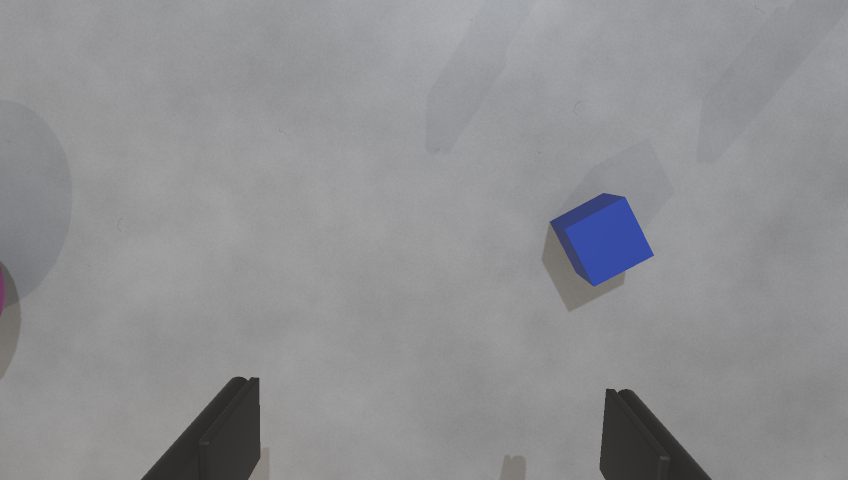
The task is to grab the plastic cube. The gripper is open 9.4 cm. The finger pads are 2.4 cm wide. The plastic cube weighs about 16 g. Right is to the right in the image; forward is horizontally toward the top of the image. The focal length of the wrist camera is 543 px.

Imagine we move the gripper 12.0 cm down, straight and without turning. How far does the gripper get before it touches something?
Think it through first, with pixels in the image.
Path of the gripper's tip: (431, 423) to (429, 306)
Height above the table: 9.3 cm to -2.7 cm
After 9.4 cm, a finger hits the table at (541, 301).
Answer: About 9.4 cm
